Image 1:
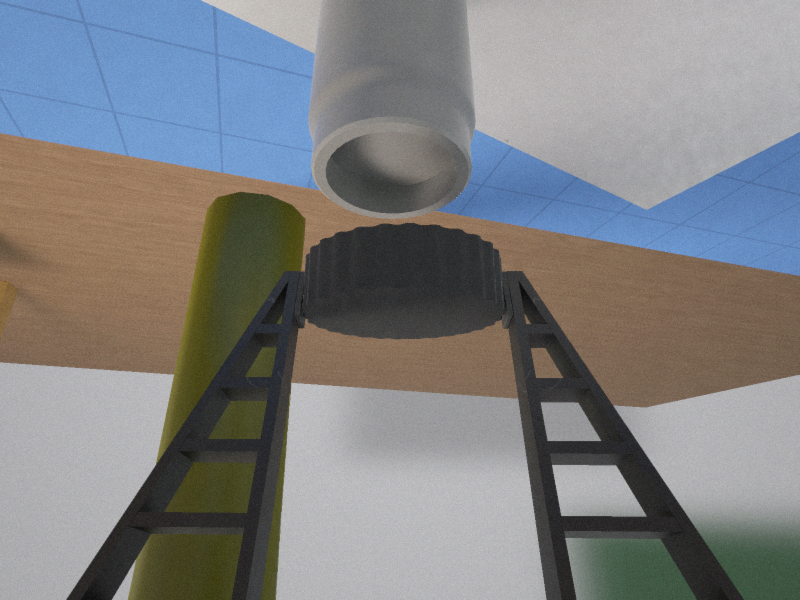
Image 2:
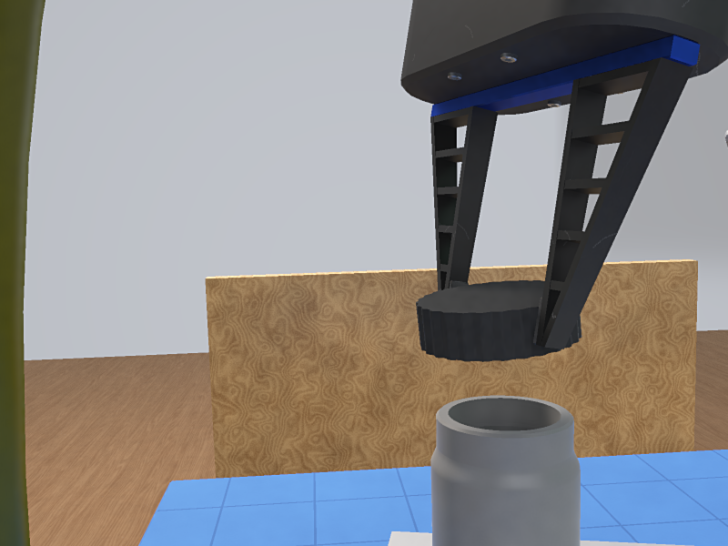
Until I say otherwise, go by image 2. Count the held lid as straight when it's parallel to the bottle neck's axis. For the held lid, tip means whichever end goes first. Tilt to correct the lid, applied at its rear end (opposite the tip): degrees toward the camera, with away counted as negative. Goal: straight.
-3°
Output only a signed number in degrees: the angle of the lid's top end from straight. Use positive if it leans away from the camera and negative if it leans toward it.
-3
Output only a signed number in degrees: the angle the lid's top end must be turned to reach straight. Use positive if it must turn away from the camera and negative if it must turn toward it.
3
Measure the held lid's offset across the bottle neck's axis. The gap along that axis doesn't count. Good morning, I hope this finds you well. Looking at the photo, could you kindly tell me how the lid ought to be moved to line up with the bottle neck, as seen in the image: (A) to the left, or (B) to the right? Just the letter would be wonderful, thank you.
B
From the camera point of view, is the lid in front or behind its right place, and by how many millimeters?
In front, 5.0 mm
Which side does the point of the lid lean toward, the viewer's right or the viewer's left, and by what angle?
The viewer's right, 4°
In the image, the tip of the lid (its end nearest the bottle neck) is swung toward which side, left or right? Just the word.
right
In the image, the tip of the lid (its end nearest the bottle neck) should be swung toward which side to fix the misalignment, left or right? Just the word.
left
